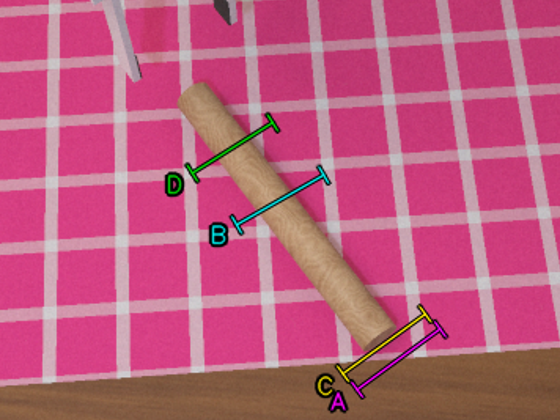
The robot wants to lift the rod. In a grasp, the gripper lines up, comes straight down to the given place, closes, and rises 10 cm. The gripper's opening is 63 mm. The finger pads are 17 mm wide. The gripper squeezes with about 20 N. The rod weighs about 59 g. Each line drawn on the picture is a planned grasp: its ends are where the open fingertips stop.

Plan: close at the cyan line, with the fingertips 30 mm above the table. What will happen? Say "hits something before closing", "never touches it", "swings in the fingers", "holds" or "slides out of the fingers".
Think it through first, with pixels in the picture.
Open fingertips: (236, 224) and (323, 175)
Way in: clear.
Between the pads: nothing. They close 5 mm short of it.
Answer: never touches it
